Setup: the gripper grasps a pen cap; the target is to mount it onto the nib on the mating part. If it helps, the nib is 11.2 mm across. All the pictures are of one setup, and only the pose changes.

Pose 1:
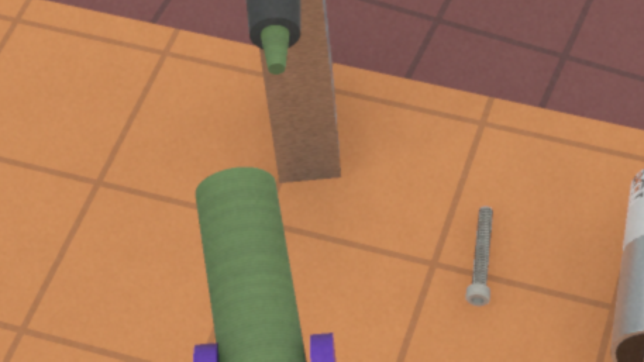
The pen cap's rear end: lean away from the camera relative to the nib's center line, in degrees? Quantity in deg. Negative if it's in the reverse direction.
7

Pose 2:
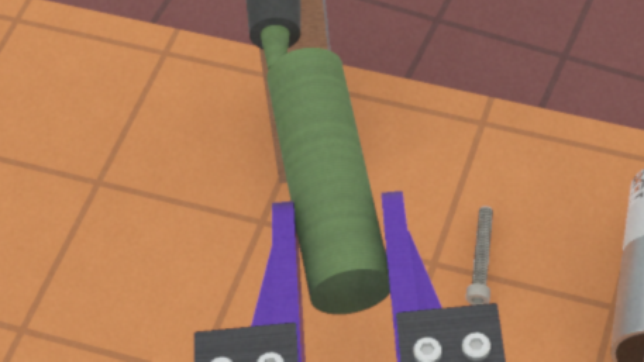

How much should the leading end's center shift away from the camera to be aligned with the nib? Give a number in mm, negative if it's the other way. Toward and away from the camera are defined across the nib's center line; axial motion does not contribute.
0.1

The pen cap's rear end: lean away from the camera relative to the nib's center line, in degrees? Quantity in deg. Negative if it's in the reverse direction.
2

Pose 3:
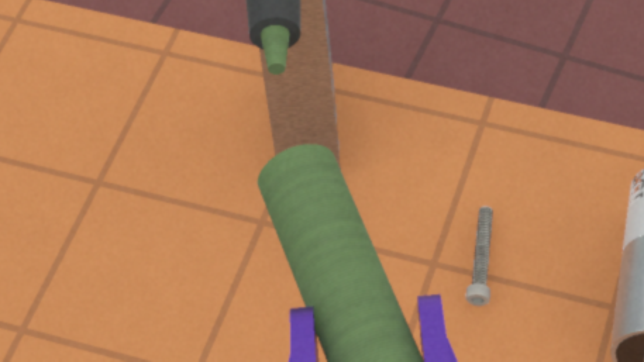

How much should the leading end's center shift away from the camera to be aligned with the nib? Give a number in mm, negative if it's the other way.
4.0

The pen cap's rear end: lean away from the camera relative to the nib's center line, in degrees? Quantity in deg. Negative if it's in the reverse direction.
0

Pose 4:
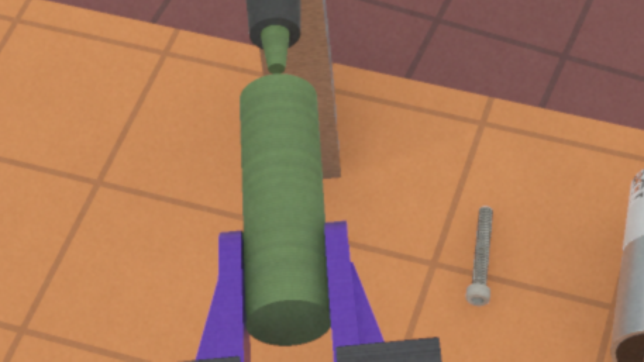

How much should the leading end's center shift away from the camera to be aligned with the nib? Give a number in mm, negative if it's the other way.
0.0

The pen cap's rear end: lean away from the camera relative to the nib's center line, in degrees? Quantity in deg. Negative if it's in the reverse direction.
0
